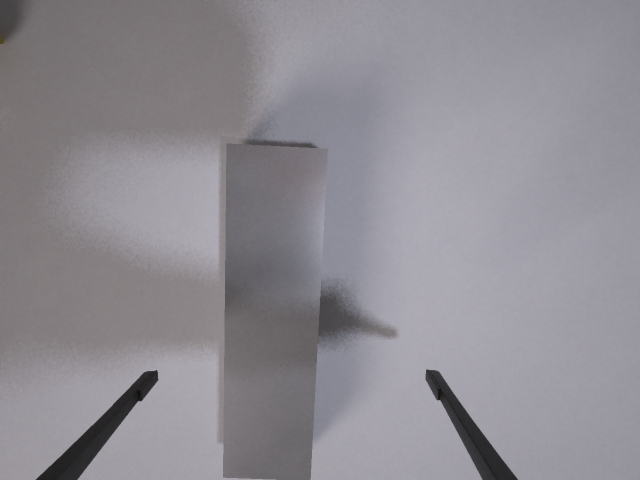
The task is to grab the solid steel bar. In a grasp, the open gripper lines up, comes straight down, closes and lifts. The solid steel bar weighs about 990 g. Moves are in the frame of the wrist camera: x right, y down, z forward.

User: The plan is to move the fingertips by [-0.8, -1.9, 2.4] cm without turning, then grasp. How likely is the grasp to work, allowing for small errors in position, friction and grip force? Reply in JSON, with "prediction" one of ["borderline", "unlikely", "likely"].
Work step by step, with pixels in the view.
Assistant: Open fingertips: [164, 314] and [394, 314]
Their height above the table: 0.7 cm
Way in: clear.
The fingers overlap it by 1.5 cm from their tips.
Width at the pads: 3.9 cm
Once gripped, the pads press on it head-on.
Weight: about 990 g
Center of mass: [274, 315], 0.1 cm horizontally from the middle of where it's gripped
The pads can hold that.
Answer: {"prediction": "likely"}

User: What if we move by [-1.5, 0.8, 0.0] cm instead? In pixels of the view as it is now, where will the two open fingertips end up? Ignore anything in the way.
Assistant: [119, 396] and [386, 395]

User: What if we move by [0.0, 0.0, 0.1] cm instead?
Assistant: [159, 374] and [424, 373]

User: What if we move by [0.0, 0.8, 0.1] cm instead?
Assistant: [160, 395] and [425, 394]

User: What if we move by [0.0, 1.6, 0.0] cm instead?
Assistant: [158, 415] and [425, 414]
